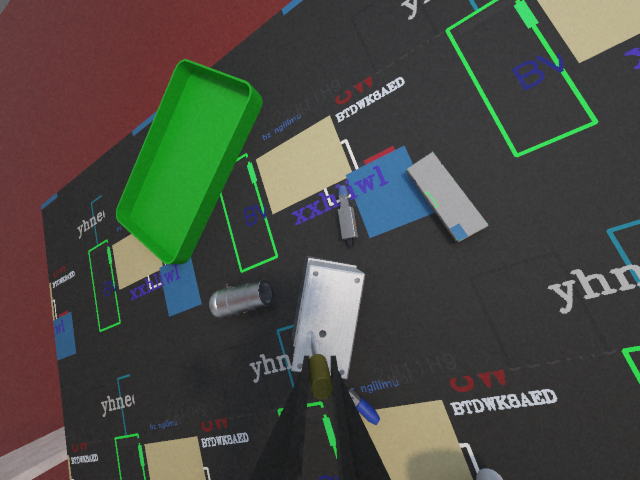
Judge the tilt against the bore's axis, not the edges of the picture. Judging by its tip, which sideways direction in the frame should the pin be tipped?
Right

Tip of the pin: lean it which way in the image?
Right

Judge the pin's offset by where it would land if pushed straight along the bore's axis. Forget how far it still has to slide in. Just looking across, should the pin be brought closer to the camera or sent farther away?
farther away

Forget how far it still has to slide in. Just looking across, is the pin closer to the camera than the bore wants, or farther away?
closer

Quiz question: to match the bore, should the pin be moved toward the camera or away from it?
Away from it

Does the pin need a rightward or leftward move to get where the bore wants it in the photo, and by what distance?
Rightward, 7.5 mm

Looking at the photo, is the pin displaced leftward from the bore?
Yes

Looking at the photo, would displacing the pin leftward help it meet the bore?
No
